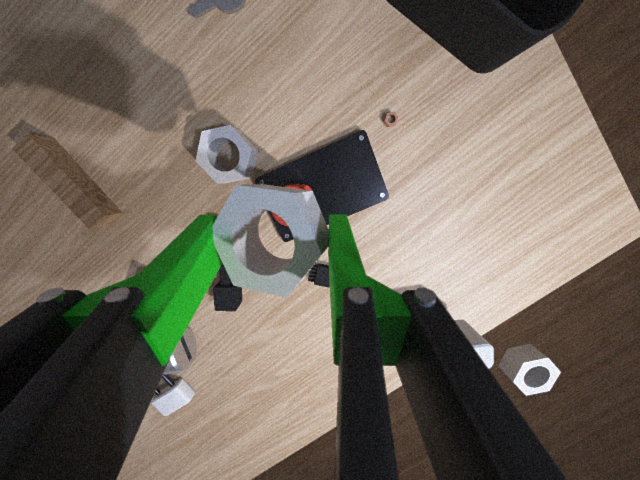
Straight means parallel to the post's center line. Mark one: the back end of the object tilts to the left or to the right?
left
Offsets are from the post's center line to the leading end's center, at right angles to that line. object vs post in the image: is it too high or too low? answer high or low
low
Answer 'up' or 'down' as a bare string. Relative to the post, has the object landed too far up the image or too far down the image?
down
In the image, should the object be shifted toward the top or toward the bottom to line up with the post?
Toward the top
